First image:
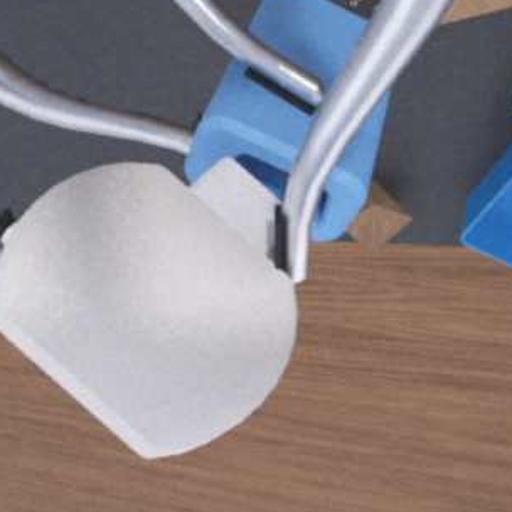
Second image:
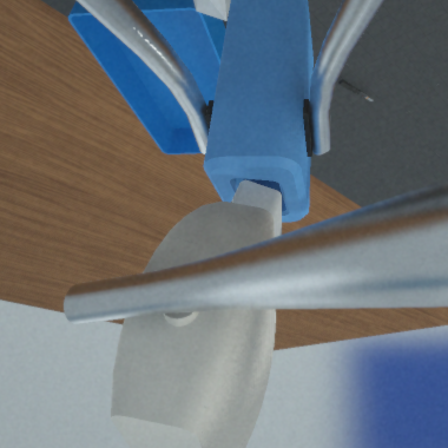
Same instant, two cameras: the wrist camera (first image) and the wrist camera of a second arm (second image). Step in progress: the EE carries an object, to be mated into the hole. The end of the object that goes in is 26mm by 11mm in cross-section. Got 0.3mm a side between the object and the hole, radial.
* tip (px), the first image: (256, 197)
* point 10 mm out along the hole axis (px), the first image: (265, 220)
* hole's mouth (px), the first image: (276, 190)
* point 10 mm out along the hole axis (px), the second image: (259, 233)
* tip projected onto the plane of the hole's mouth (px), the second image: (264, 194)
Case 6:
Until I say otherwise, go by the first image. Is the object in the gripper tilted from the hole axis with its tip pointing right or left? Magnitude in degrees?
right, 20 degrees
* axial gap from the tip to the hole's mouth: 5.9 mm
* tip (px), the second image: (262, 214)
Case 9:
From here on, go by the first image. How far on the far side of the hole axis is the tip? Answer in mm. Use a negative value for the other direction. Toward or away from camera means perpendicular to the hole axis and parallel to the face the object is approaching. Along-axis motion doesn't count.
-1.6
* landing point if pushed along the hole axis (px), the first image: (262, 179)
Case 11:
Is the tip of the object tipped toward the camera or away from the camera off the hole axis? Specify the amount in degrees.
toward, 8 degrees
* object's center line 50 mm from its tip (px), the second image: (189, 412)
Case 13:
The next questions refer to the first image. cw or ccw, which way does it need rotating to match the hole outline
ccw
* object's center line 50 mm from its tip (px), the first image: (102, 354)
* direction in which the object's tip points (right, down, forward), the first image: [0.58, -0.65, 0.49]
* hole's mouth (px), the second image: (262, 200)
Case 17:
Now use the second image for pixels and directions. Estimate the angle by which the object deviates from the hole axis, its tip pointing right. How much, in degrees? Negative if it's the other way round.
12
